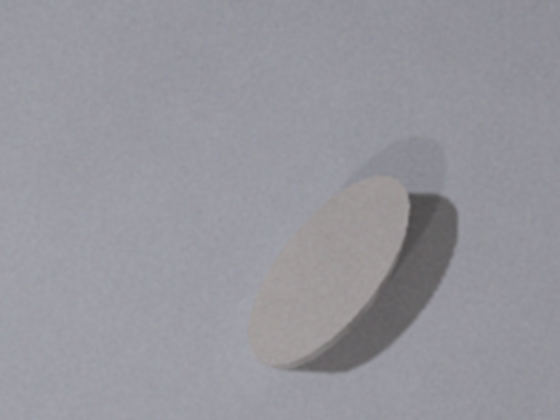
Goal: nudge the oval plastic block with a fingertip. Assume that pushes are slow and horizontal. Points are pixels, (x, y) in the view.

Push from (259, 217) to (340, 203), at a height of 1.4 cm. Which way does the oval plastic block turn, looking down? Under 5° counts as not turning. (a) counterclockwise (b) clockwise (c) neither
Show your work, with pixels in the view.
In the view, it goes mostly right.
The center of mass is at (331, 273).
The push's line passes above the center of mass.
Pushing right, above the center of mass, turns it clockwise.
Answer: b
